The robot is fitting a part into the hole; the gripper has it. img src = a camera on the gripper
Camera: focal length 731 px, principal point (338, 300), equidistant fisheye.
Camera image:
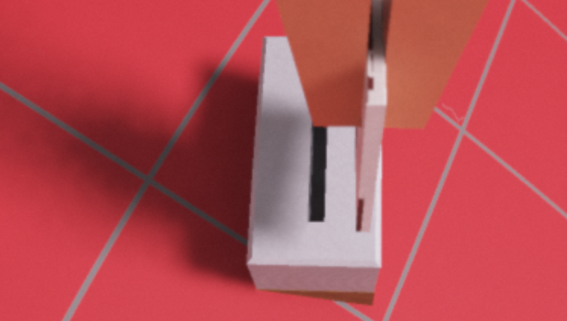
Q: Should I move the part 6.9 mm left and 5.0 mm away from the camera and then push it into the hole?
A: No. Tilt the part's tail end 8 degrees toward the camera, pivoting on its leading end. Then make that move, and guide it straight in.
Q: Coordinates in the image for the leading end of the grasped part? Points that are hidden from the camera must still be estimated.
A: (362, 161)
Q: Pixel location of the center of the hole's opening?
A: (318, 151)
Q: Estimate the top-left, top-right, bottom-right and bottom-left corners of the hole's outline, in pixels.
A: (313, 86), (329, 86), (324, 222), (307, 222)
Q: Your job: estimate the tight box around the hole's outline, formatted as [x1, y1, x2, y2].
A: [307, 86, 329, 222]
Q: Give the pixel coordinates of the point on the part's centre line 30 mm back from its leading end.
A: (373, 31)
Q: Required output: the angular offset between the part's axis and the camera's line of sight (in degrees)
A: 31 degrees
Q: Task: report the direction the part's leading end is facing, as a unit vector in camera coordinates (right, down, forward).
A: [-0.02, 0.34, 0.94]
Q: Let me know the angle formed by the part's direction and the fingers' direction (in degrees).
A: 1 degree
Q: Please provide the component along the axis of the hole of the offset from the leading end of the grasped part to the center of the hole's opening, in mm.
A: 8.0 mm
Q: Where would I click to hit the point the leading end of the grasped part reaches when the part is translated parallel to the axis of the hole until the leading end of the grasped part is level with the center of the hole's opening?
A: (359, 181)
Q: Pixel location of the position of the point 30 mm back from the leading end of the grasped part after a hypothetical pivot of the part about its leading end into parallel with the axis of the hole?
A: (373, 58)
